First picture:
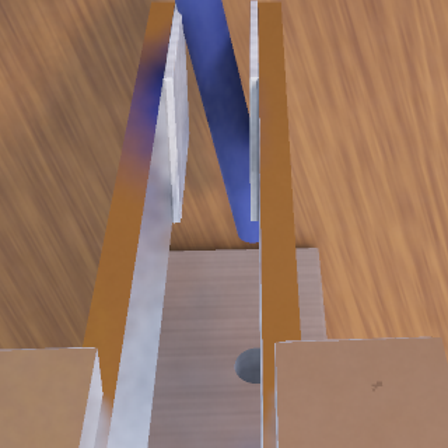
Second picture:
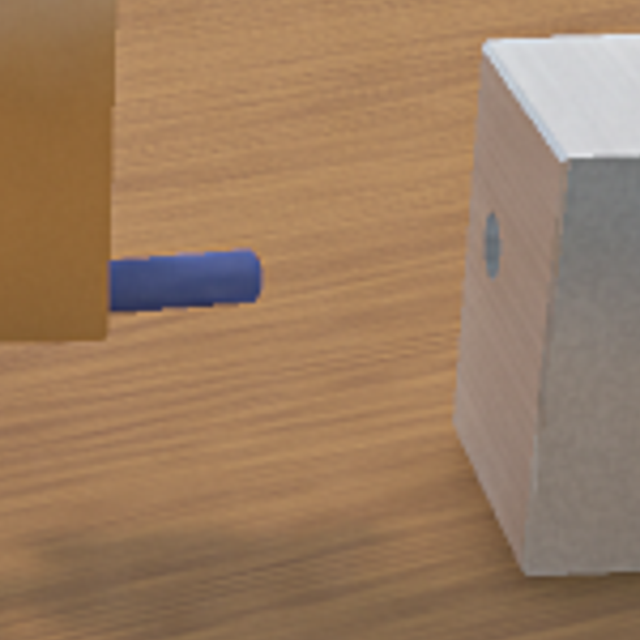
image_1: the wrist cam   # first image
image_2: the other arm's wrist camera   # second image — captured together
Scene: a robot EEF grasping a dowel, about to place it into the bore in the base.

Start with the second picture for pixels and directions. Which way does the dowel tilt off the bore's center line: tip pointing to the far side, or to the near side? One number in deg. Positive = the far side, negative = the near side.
11

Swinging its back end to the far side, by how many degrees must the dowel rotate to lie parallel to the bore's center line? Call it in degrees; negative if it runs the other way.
11

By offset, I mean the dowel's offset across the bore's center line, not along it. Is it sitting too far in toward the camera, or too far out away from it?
Too far out away from it

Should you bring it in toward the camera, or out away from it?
In toward the camera
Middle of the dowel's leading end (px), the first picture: (256, 230)
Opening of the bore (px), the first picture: (257, 365)
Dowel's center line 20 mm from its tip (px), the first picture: (233, 137)
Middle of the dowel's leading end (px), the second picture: (254, 275)
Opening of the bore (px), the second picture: (492, 245)
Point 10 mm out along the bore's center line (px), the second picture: (410, 249)
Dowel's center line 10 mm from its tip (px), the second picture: (175, 282)
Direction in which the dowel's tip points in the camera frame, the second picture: [0.97, -0.10, 0.23]
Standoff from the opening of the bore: 28.8 mm
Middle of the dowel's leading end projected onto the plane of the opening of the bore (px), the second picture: (490, 265)
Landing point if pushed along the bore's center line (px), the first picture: (257, 354)

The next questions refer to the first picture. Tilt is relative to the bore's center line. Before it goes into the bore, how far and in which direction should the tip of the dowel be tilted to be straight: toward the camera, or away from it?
3° toward the camera

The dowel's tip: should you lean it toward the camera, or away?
toward
